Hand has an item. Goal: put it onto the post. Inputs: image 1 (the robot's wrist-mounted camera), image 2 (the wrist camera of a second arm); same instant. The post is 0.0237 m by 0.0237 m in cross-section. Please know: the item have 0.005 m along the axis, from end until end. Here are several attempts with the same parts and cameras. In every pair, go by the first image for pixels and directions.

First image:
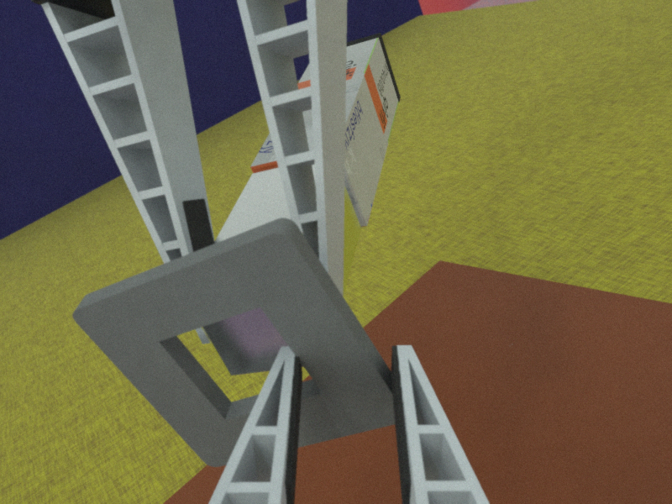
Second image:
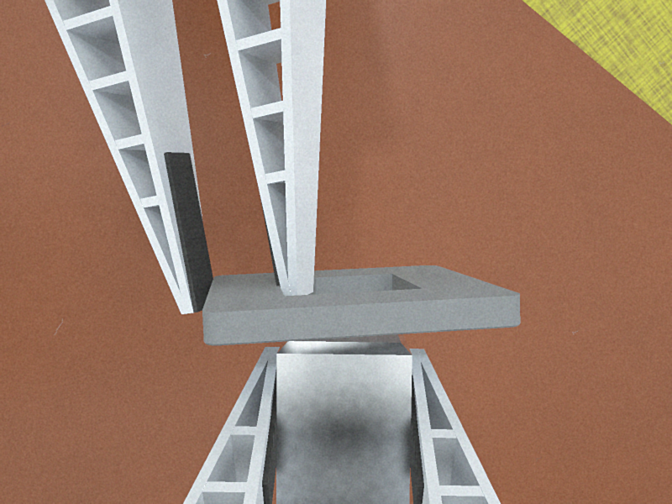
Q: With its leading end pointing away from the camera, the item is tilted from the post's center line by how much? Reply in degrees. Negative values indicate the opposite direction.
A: 2
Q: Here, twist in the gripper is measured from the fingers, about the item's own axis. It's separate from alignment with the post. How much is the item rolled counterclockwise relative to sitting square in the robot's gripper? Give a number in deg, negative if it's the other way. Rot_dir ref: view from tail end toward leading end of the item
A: 27

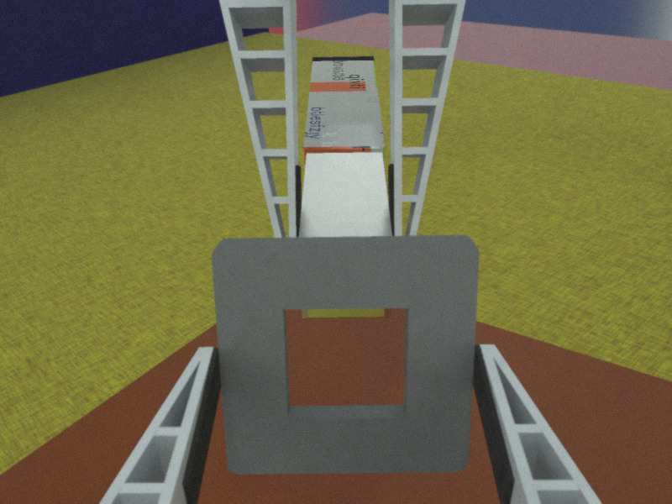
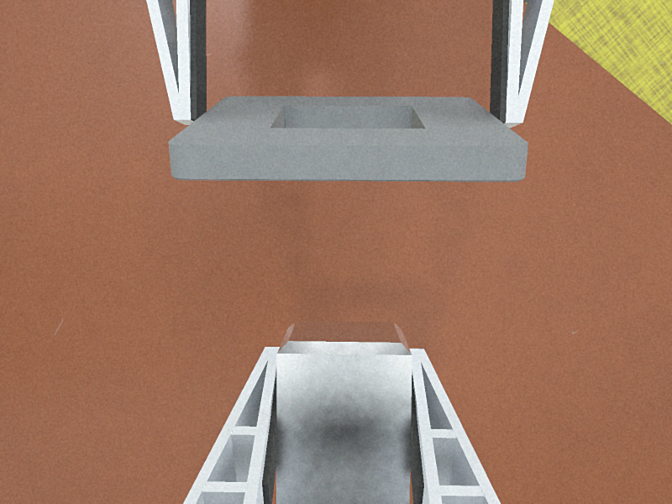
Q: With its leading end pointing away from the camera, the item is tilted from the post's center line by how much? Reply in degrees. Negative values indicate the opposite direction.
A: 16
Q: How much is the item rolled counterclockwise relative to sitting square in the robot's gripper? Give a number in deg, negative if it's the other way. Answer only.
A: 0
